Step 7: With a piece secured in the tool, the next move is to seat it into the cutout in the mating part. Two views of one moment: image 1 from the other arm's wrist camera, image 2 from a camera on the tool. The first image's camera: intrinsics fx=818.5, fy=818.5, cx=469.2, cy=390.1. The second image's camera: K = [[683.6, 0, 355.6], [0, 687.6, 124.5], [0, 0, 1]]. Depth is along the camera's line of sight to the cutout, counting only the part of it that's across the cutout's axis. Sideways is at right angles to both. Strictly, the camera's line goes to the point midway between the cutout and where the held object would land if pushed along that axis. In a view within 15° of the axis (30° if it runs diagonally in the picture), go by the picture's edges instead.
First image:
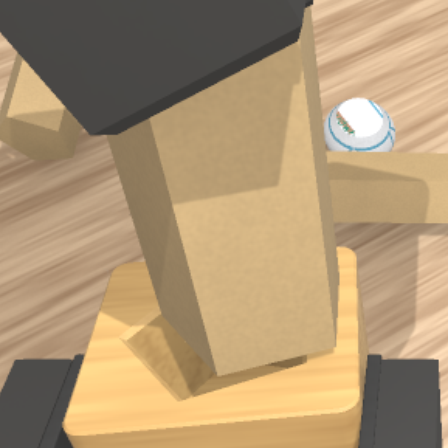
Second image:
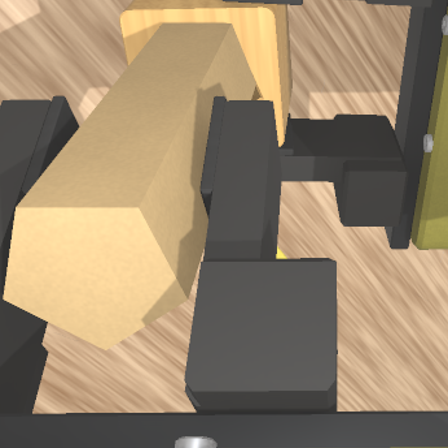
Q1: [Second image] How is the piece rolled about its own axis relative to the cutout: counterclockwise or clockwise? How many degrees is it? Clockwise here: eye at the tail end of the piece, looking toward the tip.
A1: clockwise, 2°
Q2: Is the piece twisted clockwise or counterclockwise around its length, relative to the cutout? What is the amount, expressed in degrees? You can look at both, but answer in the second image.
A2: clockwise, 2°
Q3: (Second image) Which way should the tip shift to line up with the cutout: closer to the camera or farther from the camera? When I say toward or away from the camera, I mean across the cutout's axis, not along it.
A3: farther
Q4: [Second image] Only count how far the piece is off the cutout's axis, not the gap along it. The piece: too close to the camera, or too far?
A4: Too close
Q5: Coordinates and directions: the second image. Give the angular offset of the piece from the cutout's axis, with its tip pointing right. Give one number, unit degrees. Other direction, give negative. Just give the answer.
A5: 1
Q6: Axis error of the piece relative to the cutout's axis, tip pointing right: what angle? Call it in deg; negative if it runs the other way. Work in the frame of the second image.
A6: 1
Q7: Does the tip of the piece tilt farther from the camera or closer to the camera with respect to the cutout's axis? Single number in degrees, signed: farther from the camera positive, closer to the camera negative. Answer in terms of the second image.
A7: 2
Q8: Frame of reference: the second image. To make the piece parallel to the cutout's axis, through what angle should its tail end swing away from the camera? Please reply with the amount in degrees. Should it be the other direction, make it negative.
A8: 2
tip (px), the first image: (259,312)
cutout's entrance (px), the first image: (224,328)
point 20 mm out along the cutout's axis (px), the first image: (188,210)
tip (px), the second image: (201,67)
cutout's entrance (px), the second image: (205,83)
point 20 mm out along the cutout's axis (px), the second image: (189,121)
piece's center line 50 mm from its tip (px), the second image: (146,171)
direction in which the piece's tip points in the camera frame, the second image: [-0.01, -0.44, 0.90]
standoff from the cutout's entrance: 2.6 mm
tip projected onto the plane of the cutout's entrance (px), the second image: (203,62)
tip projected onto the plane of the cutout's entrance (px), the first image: (263,326)
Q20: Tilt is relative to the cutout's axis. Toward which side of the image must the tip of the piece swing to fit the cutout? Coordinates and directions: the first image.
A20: Right
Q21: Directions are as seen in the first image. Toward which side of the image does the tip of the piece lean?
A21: Left
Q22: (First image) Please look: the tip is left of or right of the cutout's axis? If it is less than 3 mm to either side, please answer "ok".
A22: right
